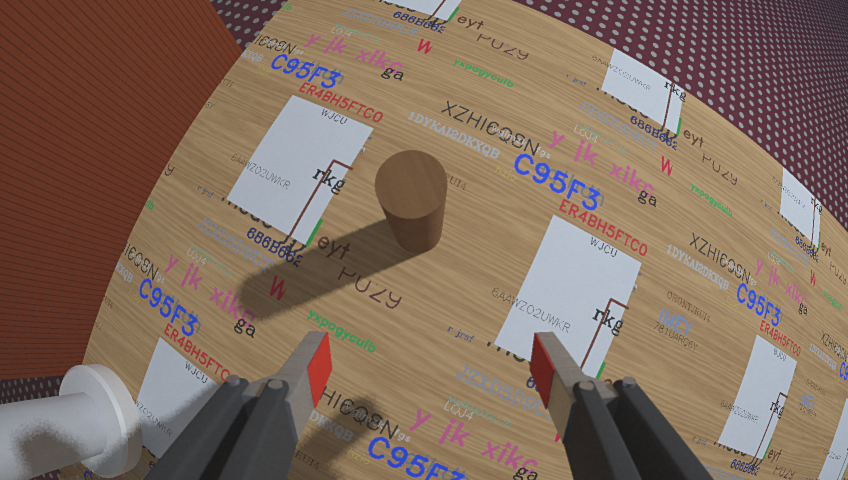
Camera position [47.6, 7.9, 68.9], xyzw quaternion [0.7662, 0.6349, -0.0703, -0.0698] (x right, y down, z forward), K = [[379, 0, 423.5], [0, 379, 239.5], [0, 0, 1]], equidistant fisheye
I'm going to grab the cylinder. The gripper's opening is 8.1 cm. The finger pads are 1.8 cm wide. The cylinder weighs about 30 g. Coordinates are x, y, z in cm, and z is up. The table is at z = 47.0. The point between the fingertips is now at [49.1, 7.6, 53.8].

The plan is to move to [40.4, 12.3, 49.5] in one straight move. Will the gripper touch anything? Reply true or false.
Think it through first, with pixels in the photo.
Path of the gripper's tip: [431, 353] to [484, 168]
Height above the table: 6.8 cm to 2.5 cm
After 6.9 cm, a finger hits the cylinder at [383, 206].
Answer: true
